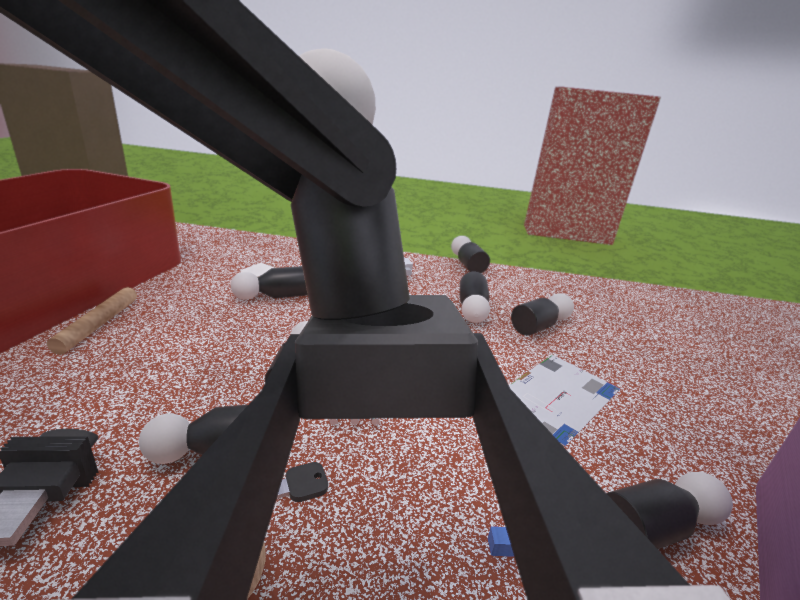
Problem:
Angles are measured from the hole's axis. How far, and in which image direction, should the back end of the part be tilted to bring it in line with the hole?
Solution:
8° to the right
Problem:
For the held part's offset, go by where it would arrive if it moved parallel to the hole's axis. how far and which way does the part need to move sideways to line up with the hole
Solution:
6.6 mm right
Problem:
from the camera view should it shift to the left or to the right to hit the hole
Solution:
to the right
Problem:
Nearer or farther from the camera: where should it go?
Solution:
farther
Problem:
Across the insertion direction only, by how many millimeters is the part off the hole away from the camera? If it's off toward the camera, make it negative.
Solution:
-3.6 mm
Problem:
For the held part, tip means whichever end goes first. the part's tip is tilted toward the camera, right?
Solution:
yes
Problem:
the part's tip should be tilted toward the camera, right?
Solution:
no
